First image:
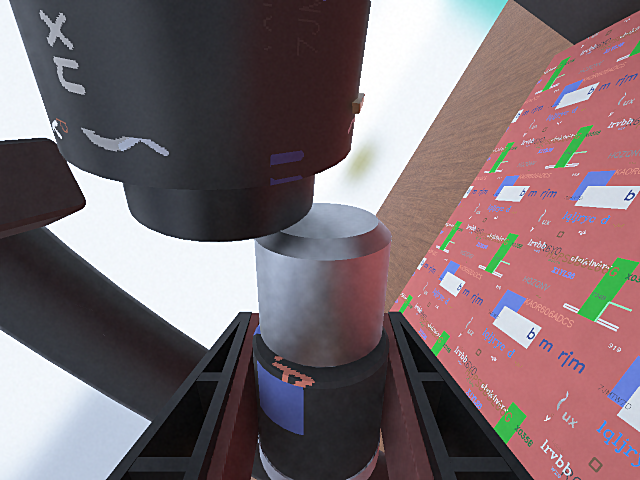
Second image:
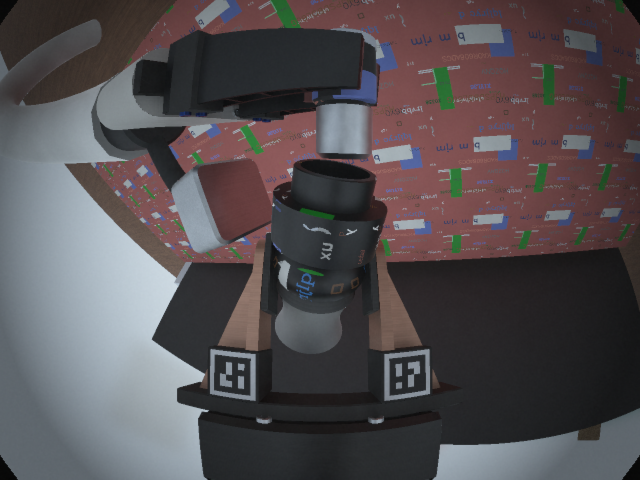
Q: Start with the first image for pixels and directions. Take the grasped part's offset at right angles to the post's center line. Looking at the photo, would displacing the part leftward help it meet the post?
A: No

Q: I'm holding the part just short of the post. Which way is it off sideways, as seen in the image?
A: Left.

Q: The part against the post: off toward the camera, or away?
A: away

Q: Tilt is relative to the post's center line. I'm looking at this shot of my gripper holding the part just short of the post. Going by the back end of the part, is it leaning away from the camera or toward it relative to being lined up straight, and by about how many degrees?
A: Toward the camera, 11°

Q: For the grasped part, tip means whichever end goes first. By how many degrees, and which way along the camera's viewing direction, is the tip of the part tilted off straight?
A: 11° away from the camera

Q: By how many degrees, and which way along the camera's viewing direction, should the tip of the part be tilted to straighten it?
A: 11° toward the camera

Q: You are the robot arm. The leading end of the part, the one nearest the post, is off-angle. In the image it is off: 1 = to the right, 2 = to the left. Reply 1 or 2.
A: 2

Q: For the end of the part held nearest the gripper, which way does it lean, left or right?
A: right
